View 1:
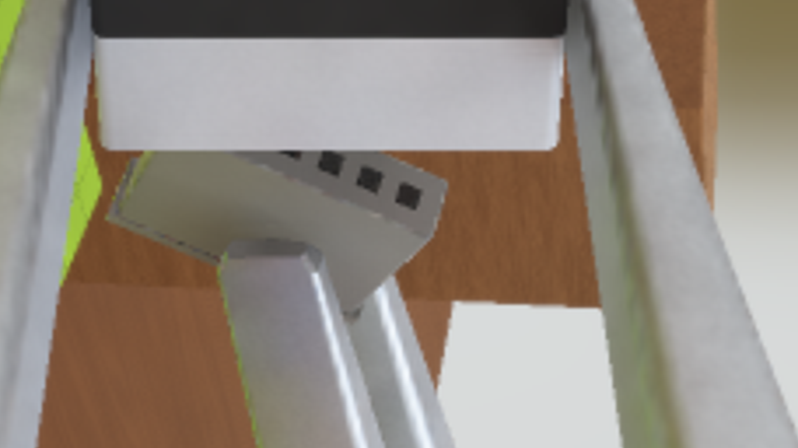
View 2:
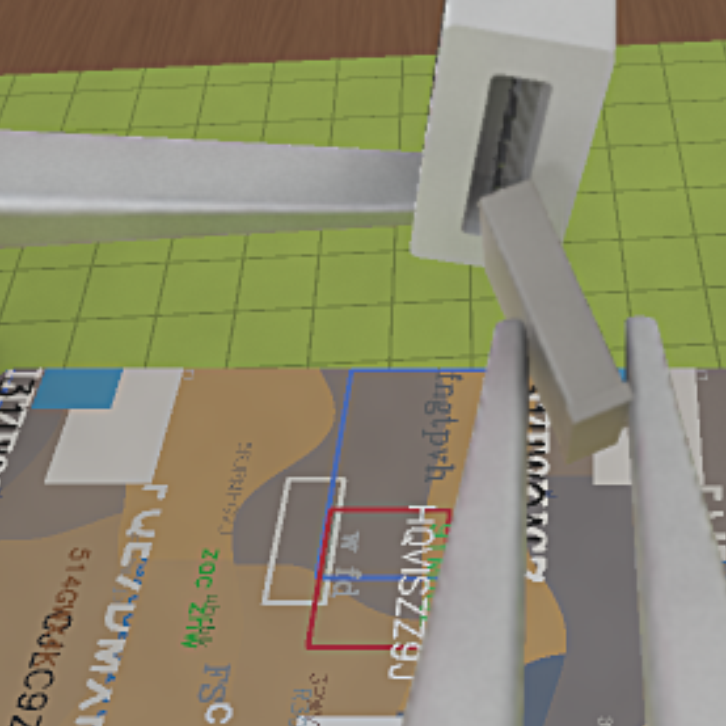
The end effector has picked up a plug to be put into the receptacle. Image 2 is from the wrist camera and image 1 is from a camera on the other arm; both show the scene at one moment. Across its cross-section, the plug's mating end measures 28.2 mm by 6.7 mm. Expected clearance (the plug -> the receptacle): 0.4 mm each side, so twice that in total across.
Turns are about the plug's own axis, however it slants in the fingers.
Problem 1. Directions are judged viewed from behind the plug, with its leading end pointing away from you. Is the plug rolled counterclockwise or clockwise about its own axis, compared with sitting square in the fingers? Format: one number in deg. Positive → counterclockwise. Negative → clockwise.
-3
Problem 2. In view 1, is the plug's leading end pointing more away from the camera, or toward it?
toward
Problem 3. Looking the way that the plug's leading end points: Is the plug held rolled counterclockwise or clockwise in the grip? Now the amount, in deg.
clockwise, 3°
